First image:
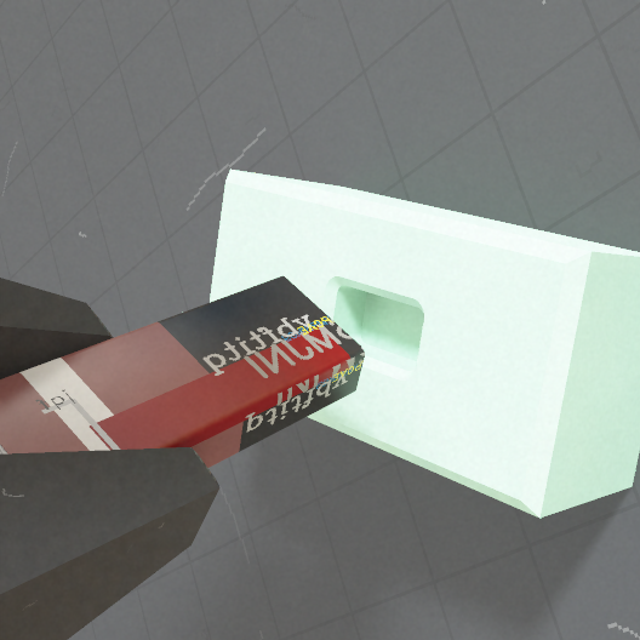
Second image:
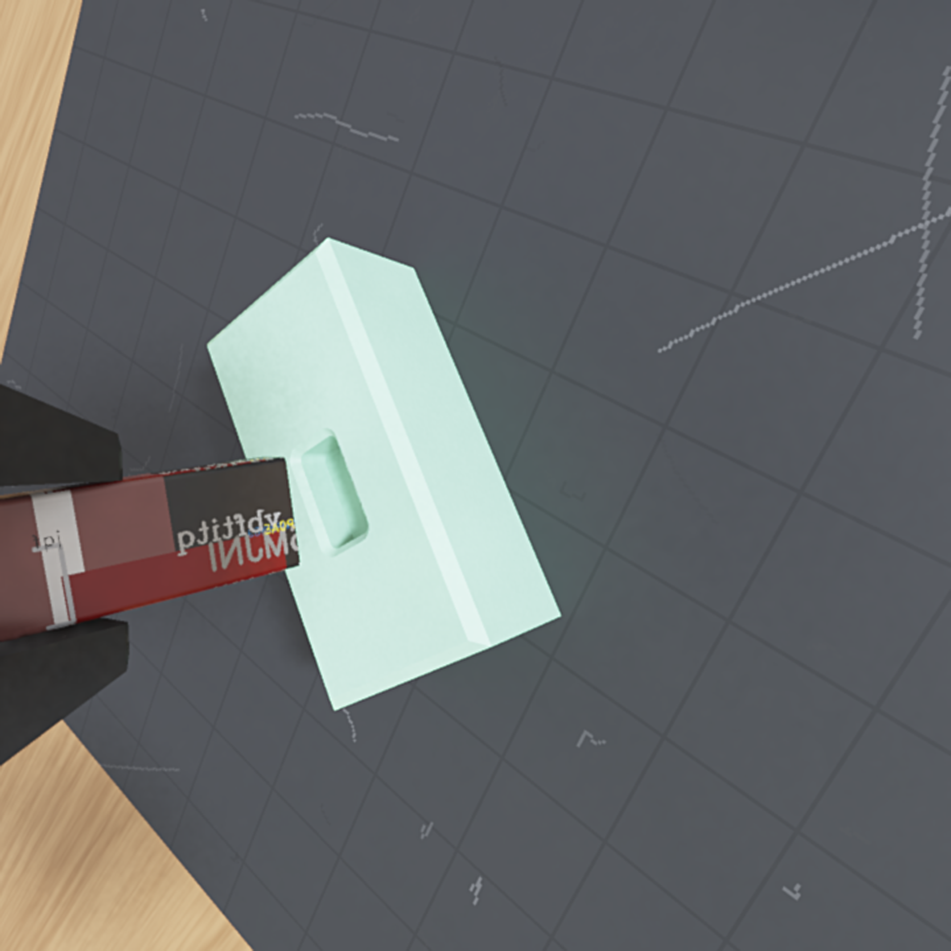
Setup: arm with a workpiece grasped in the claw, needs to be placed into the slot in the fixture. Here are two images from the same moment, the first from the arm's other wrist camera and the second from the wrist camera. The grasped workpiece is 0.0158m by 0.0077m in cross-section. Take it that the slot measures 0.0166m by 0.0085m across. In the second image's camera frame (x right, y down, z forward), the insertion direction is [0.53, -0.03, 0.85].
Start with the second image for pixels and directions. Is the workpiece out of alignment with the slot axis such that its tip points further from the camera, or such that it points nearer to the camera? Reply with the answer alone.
nearer
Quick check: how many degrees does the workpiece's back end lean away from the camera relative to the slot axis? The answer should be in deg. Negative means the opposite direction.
19.6
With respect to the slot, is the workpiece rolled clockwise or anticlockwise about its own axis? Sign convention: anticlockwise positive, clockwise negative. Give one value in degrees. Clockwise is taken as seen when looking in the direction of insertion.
-24.9
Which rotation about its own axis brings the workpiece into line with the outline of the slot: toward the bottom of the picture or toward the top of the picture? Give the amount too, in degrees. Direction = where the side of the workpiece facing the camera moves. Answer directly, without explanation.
24.9 deg up
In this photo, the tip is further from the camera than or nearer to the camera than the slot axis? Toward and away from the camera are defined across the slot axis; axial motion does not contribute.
nearer
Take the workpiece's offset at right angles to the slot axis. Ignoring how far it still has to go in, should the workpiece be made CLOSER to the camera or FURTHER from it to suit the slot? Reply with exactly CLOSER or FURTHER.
FURTHER
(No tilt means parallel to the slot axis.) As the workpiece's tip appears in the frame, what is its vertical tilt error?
Tip tilted up
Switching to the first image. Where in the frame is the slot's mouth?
(368, 327)
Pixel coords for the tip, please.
(318, 333)
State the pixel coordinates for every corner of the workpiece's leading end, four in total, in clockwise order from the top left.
(280, 272), (366, 350), (355, 394), (273, 318)
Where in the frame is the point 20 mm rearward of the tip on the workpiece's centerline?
(166, 400)
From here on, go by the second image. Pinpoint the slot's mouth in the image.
(328, 492)
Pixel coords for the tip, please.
(281, 510)
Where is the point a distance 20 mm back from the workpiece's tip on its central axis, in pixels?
(134, 540)
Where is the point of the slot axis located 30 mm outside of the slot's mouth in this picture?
(155, 503)
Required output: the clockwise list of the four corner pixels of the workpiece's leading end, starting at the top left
(263, 456), (285, 456), (301, 567), (278, 561)
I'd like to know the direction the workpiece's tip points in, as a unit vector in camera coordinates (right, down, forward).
[0.77, -0.16, 0.62]
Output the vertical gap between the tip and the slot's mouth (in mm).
10
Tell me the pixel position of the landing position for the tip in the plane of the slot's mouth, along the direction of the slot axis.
(332, 506)
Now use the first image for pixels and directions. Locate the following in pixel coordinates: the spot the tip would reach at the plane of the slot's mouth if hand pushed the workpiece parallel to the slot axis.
(380, 332)
